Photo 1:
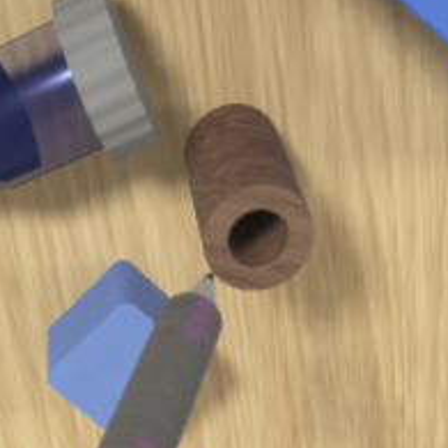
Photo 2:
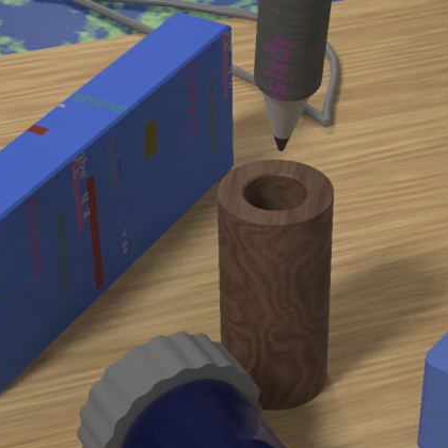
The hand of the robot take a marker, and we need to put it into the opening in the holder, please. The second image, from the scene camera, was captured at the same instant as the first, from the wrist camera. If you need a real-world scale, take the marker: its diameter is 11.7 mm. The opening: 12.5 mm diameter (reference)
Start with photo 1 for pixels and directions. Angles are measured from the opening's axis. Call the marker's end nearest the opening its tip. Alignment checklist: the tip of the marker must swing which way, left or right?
left

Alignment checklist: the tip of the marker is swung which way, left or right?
right

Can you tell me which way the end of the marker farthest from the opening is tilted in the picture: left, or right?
Left

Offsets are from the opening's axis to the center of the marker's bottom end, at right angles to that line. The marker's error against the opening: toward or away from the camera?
Toward

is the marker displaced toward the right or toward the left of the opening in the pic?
toward the left
